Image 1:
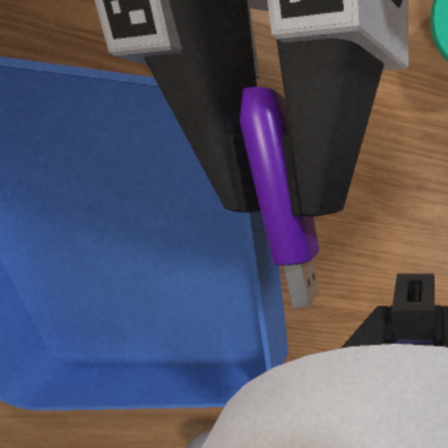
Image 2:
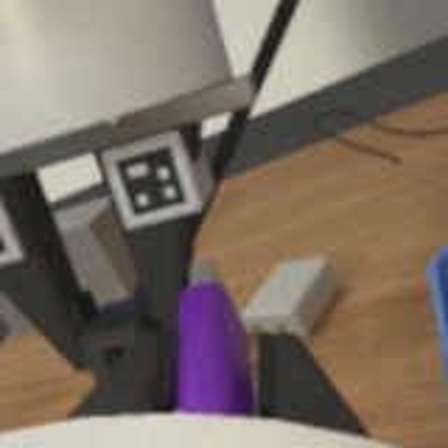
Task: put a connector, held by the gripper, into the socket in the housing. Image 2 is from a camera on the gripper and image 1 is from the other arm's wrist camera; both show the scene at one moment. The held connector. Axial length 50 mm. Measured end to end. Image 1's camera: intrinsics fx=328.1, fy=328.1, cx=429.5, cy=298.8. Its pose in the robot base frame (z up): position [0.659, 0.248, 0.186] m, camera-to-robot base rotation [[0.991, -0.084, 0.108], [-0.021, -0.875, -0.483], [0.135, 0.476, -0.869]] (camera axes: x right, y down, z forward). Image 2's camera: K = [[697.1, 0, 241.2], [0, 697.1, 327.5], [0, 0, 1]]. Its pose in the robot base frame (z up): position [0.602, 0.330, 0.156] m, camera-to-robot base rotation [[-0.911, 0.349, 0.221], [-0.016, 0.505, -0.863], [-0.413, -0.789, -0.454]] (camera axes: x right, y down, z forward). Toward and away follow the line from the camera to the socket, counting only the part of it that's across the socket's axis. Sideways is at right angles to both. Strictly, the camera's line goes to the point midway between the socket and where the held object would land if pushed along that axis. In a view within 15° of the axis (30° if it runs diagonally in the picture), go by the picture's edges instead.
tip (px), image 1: [306, 299]
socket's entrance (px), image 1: [414, 290]
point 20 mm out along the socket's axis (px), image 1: [412, 237]
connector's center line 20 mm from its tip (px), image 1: [292, 227]
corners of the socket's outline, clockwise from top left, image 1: [408, 279], [422, 279], [421, 301], [406, 301]
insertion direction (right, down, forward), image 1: [0.00, 0.79, 0.61]
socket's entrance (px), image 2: [121, 372]
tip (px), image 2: [212, 282]
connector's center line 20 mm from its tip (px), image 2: [215, 344]
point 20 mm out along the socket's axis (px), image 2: [97, 415]
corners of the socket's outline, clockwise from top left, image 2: [101, 350], [122, 345], [140, 393], [120, 398]
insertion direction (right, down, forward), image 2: [0.08, -0.38, 0.92]
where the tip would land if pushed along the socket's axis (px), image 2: [218, 267]
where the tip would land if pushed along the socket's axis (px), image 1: [314, 326]
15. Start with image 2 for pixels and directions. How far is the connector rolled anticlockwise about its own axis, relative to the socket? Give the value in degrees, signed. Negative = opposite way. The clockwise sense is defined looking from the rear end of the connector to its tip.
6
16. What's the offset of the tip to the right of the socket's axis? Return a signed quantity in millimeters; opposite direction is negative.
9.3
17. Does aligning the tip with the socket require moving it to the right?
no
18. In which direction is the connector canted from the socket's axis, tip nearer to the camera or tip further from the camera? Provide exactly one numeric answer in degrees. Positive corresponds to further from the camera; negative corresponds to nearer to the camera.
-10
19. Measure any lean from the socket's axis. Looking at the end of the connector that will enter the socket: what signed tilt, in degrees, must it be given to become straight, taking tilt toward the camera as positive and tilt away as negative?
-10°
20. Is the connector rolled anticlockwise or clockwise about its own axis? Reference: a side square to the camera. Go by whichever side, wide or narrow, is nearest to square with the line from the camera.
anticlockwise
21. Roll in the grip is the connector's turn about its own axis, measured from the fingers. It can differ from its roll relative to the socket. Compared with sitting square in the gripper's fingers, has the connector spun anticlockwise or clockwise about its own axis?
anticlockwise
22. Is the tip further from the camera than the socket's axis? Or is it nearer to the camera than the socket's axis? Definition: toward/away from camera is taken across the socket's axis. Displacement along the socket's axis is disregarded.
nearer
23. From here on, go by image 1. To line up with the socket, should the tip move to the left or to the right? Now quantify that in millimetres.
32.6 mm right
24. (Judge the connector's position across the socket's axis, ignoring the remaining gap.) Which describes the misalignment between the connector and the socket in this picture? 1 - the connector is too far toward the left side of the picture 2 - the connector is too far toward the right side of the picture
1
